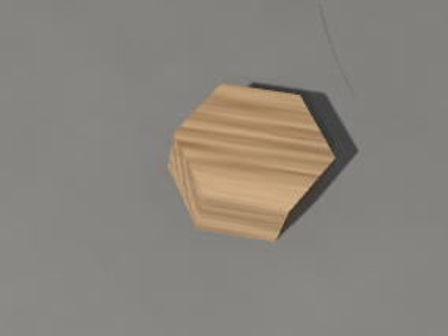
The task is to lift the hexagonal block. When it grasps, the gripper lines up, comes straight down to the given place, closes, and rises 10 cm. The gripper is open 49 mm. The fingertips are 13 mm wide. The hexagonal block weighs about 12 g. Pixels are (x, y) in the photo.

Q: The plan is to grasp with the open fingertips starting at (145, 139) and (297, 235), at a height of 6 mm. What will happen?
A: It's held firmly, and lifts cleanly.
